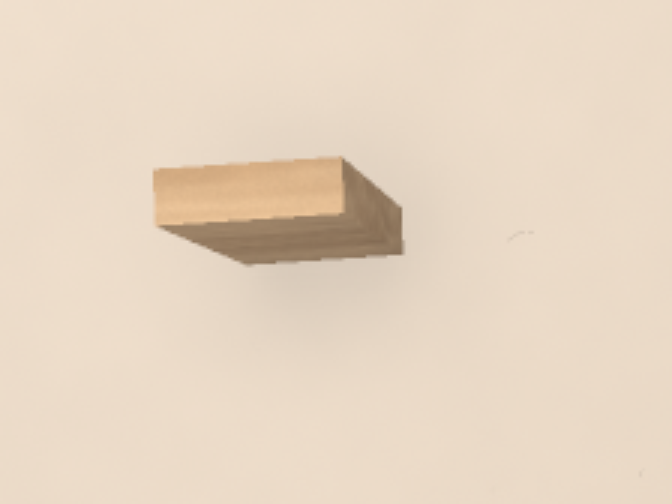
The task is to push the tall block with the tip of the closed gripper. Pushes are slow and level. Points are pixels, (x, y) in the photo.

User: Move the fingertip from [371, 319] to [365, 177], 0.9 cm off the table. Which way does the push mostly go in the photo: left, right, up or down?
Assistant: up

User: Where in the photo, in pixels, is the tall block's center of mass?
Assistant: [289, 215]

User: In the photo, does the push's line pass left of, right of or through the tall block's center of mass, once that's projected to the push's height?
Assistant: Right of it

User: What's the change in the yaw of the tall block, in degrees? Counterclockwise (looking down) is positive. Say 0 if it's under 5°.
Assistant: 51
